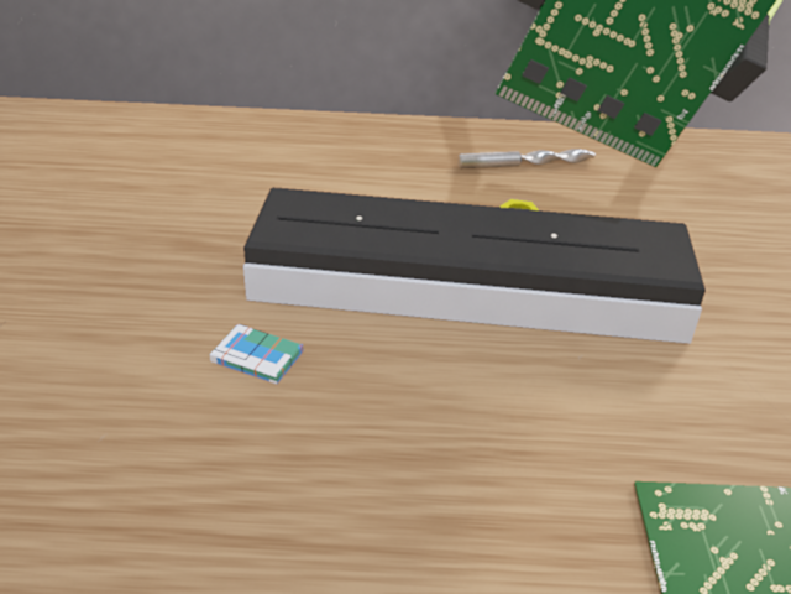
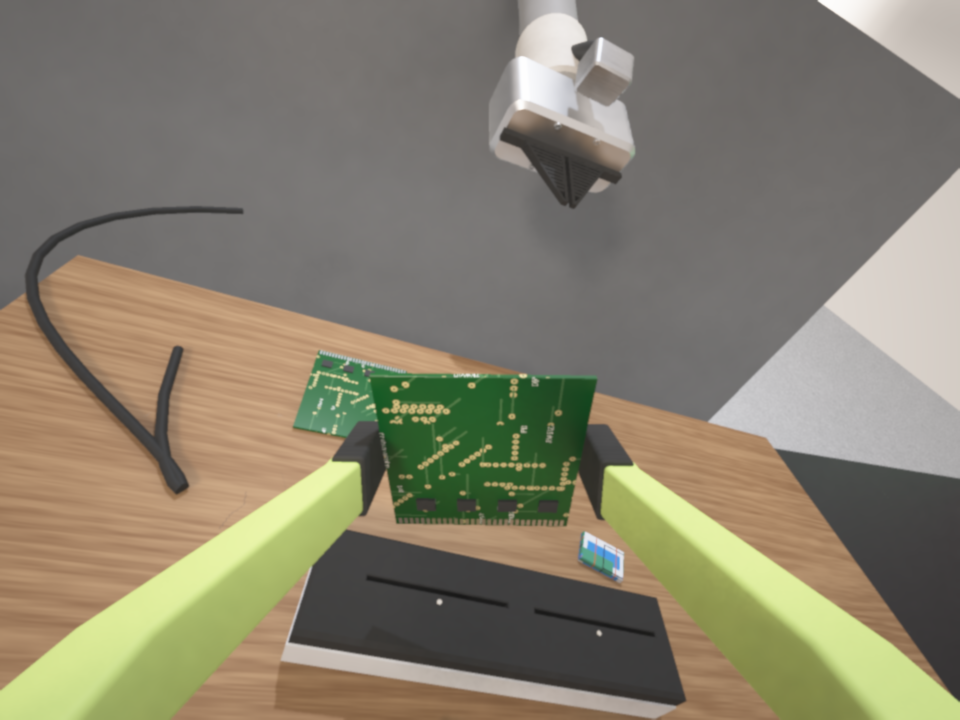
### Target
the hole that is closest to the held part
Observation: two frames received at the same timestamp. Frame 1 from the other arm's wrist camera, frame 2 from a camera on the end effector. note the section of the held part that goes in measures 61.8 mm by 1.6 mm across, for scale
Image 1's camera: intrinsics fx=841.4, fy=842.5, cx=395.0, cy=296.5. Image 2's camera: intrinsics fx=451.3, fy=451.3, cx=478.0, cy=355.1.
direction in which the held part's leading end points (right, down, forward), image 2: [0.00, 0.80, 0.60]
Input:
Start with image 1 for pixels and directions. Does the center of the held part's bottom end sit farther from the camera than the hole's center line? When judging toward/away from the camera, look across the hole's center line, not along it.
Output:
no
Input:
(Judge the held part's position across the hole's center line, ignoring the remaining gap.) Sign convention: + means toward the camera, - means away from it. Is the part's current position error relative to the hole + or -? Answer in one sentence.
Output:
The error is +.
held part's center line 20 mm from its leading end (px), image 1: [608, 80]
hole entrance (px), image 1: [554, 242]
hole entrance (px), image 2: [440, 591]
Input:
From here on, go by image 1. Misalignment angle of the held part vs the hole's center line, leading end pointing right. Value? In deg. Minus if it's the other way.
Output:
-20.9
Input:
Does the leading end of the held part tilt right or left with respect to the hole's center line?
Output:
left
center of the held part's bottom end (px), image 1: [576, 131]
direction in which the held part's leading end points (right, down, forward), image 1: [-0.39, 0.70, 0.60]
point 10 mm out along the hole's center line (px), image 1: [558, 220]
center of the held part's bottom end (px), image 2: [481, 523]
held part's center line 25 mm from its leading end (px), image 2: [481, 480]
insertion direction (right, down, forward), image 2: [-0.36, 0.74, 0.57]
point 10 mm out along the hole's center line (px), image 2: [447, 580]
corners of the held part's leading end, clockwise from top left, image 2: [399, 520], [563, 522], [563, 526], [399, 524]
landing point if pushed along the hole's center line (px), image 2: [440, 582]
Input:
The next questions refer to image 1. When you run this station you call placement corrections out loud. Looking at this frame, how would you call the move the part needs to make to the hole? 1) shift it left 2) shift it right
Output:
1
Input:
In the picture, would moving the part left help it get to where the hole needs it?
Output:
Yes
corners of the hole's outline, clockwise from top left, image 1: [474, 233], [635, 248], [636, 251], [473, 236]
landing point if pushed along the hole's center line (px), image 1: [555, 247]
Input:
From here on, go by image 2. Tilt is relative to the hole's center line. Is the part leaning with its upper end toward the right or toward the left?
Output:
Its upper end is leaning toward the left.
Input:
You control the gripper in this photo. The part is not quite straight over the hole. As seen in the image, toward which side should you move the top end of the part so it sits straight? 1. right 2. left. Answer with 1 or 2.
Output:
1
